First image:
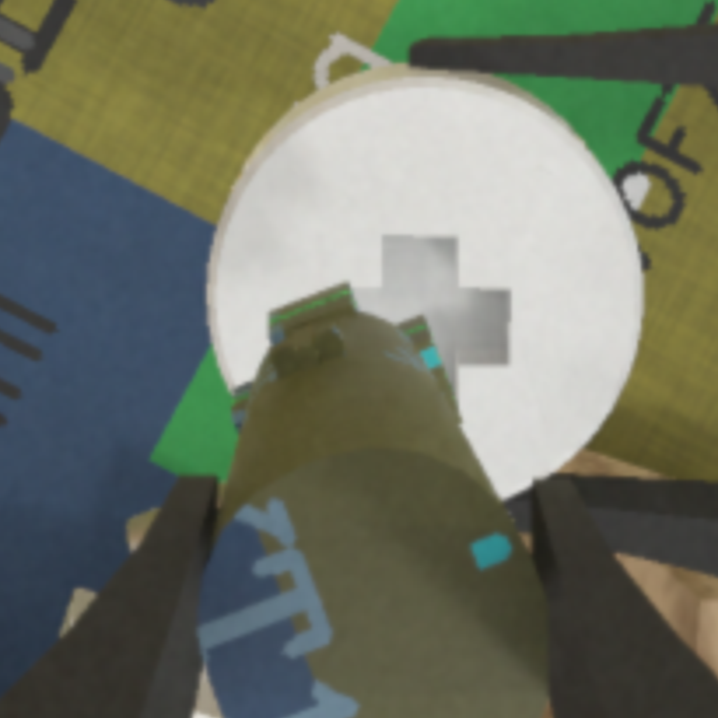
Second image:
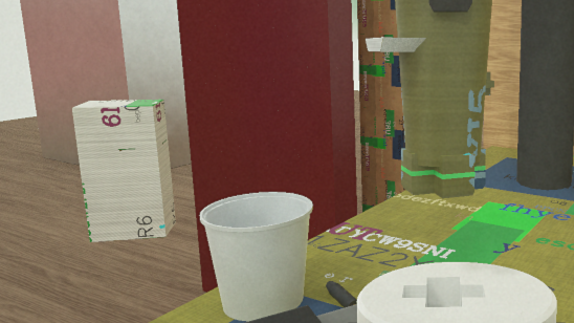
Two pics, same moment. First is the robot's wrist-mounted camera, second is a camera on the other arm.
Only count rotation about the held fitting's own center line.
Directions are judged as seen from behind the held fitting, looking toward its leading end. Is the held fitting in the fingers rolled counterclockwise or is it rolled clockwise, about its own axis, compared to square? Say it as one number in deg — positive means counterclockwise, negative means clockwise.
21
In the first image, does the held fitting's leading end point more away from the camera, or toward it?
away
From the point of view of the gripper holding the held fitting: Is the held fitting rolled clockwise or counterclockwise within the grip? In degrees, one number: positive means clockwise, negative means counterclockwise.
-21
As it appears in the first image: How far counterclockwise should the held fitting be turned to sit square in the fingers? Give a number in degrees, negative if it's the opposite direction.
-21
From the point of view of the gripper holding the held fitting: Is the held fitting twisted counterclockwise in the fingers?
yes
